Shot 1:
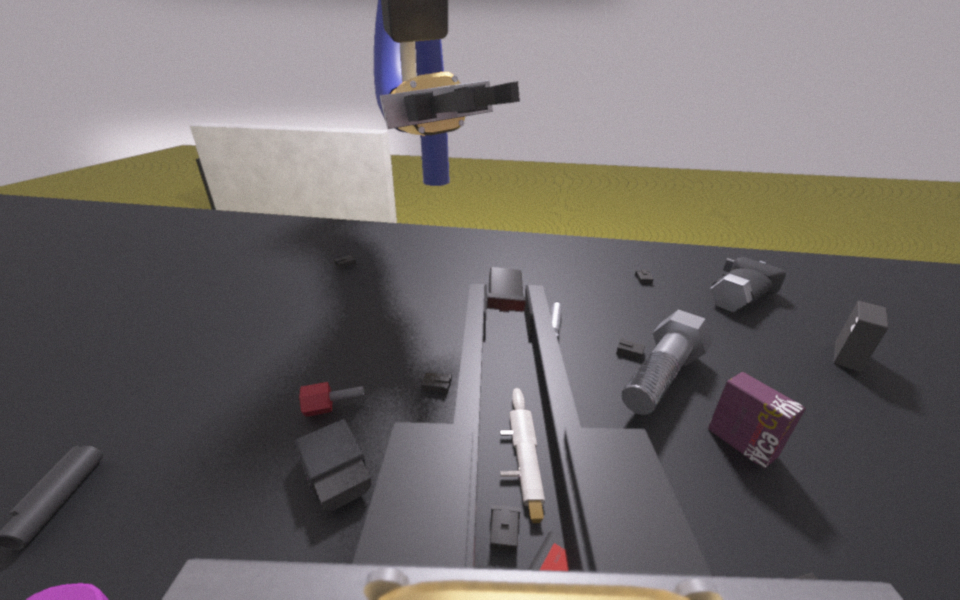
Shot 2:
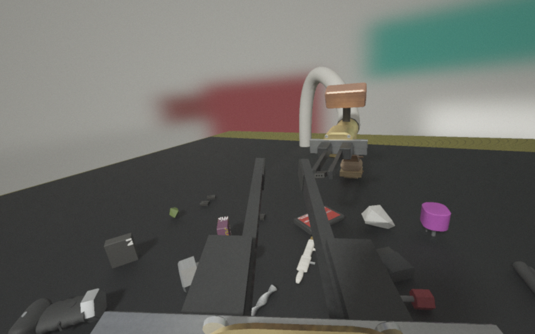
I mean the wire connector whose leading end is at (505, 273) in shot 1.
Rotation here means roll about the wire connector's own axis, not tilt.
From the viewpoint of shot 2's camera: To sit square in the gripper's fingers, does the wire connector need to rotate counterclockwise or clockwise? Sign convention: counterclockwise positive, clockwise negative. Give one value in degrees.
-6
